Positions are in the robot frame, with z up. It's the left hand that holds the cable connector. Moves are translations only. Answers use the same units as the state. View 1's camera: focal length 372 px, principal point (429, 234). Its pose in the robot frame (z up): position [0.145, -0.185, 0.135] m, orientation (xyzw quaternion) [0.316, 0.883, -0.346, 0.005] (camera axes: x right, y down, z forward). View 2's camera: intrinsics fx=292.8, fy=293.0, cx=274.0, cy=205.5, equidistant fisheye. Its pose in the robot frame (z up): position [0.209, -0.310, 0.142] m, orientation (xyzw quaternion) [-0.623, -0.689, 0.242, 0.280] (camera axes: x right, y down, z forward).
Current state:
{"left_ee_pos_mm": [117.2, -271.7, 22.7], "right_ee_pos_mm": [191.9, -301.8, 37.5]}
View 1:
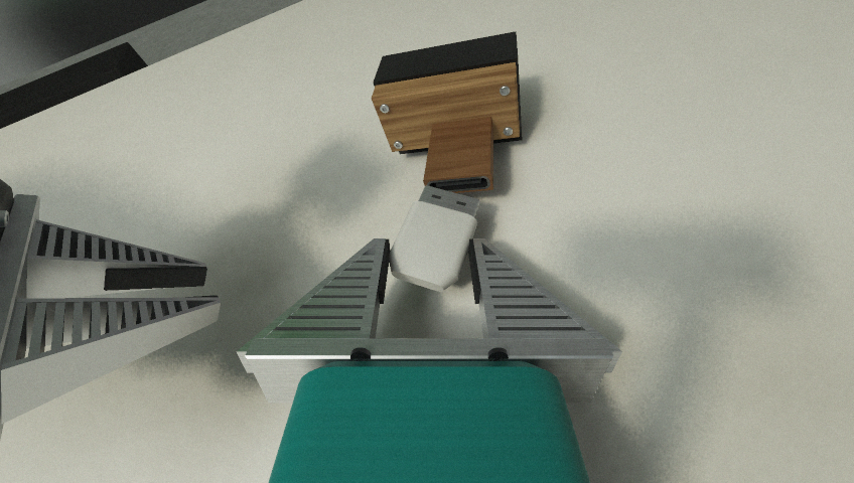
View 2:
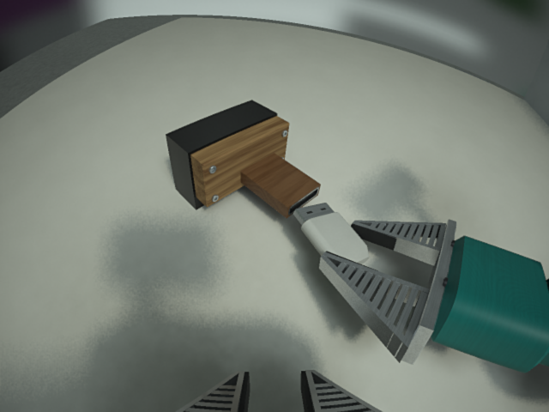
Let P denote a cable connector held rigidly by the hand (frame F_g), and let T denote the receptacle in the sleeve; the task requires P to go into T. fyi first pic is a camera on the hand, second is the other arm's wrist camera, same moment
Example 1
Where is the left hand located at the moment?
[117.2, -271.7, 22.7]
